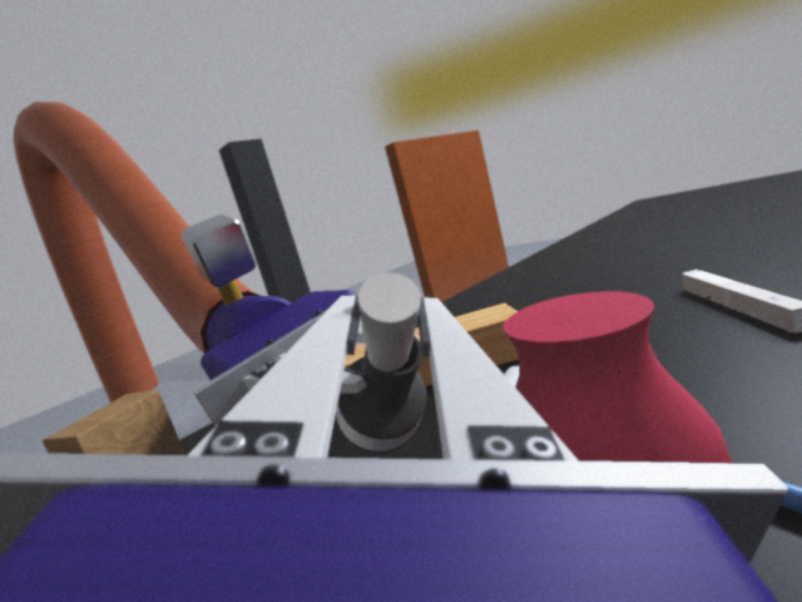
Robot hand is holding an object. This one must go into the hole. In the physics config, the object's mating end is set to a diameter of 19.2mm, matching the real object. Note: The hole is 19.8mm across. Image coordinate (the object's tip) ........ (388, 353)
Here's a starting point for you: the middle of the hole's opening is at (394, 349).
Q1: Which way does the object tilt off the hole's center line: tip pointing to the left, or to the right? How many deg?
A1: 6 degrees right
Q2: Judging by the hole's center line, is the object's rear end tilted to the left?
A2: Yes
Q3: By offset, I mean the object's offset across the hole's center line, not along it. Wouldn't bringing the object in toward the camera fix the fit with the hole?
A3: No
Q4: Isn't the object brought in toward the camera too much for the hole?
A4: Yes
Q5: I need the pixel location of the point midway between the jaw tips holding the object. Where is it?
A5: (389, 302)
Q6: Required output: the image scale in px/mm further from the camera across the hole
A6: 2.1
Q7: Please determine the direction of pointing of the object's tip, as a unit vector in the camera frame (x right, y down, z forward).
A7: [-0.04, 0.61, 0.80]
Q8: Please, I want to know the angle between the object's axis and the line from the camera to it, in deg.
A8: 31
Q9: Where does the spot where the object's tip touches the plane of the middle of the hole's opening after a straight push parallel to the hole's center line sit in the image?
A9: (387, 356)
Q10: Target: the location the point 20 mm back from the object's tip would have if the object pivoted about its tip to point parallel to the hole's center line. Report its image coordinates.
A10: (395, 324)
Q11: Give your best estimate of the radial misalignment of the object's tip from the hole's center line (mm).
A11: 4.4
